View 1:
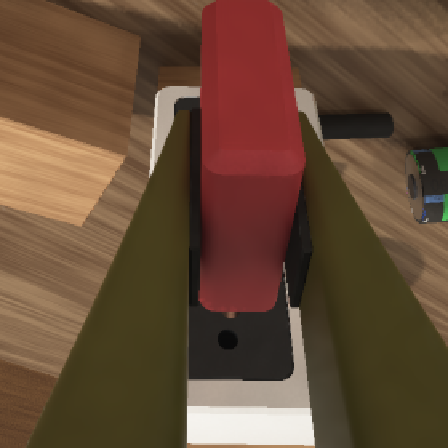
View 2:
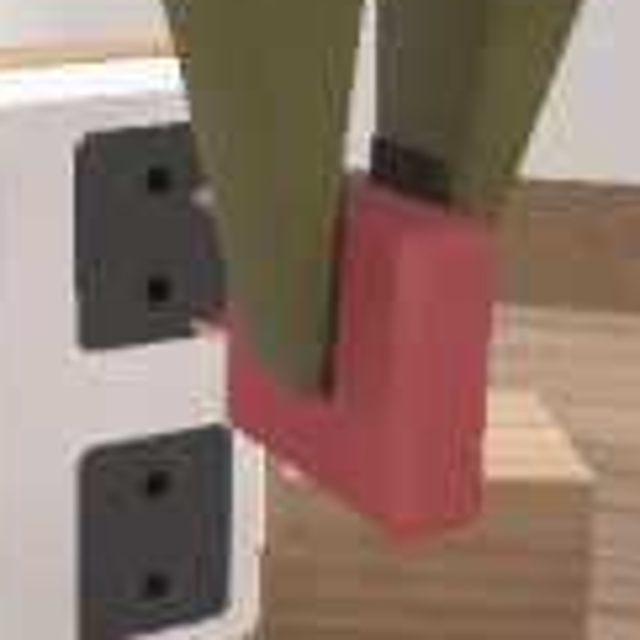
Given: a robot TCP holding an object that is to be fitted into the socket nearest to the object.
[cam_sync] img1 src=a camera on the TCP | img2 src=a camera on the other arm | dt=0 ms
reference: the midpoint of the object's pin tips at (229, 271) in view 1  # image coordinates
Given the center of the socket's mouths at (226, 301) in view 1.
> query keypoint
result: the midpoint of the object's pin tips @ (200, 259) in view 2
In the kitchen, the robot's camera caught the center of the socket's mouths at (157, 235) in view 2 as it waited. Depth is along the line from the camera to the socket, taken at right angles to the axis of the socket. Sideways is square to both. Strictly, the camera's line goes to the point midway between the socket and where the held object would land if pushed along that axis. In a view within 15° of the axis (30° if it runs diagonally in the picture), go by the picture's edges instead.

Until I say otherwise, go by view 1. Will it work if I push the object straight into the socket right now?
Yes. It's lined up and straight, so slide it straight in.
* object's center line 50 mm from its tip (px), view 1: (242, 124)
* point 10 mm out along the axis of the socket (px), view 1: (228, 281)
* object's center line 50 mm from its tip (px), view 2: (387, 356)
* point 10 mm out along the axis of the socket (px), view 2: (187, 250)
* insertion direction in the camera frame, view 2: [-0.39, -0.21, 0.90]
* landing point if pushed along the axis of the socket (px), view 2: (157, 237)
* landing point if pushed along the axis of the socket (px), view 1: (226, 300)
